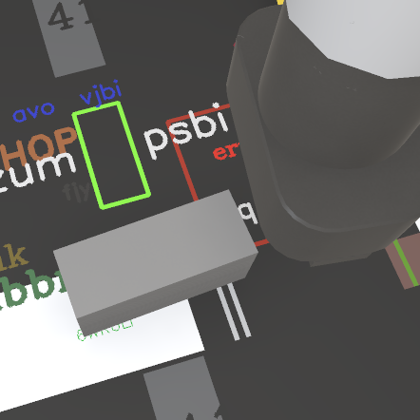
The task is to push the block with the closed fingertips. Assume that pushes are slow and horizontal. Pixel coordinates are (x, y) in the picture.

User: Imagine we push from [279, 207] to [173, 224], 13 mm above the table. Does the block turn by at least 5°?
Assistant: Yes.
